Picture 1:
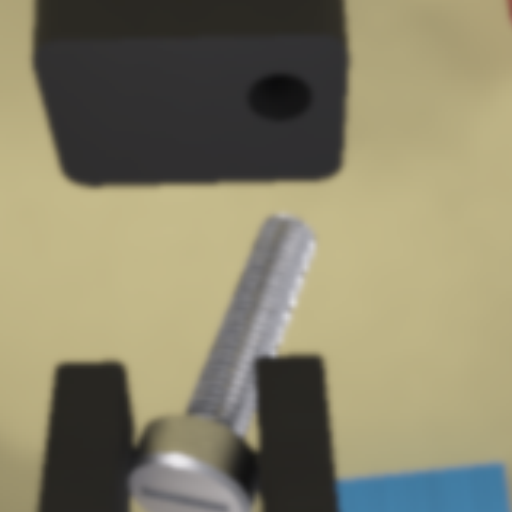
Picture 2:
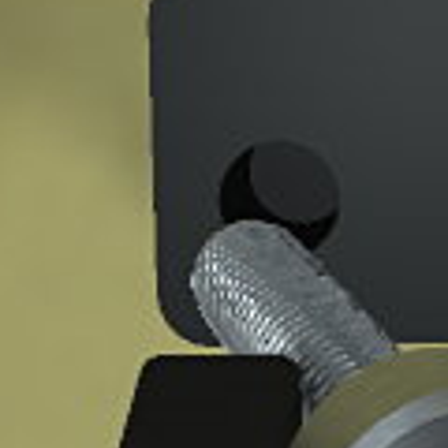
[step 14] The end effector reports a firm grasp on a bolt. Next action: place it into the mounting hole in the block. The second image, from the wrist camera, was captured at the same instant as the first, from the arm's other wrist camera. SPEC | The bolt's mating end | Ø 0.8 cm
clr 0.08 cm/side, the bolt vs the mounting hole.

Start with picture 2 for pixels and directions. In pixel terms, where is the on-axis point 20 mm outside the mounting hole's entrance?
(257, 230)
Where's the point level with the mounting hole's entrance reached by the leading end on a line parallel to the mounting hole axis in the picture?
(278, 229)
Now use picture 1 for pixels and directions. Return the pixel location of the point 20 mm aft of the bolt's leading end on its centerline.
(246, 343)
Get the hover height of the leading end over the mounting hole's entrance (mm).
26.0 mm
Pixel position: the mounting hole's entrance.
(279, 97)
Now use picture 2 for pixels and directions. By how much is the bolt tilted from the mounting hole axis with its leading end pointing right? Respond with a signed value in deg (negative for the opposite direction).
-18.1
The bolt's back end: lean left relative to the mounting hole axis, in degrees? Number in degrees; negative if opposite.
-18.1
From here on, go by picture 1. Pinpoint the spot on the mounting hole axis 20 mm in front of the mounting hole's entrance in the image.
(286, 209)
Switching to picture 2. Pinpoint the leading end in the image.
(248, 275)
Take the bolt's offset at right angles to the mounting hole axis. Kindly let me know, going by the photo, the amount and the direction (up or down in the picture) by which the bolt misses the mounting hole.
Down, 2.3 mm
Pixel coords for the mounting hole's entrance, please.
(279, 200)
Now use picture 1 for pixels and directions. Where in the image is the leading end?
(288, 235)
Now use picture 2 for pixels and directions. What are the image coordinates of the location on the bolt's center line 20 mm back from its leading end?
(328, 373)
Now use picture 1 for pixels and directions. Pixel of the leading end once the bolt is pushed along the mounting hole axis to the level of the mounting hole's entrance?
(280, 86)
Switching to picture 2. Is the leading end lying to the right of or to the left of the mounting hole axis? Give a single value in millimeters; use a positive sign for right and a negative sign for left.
-0.1
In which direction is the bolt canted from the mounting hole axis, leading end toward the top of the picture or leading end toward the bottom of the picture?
Up
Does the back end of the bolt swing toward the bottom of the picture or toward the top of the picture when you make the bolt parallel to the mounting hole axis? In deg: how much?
Up, 8.8 degrees
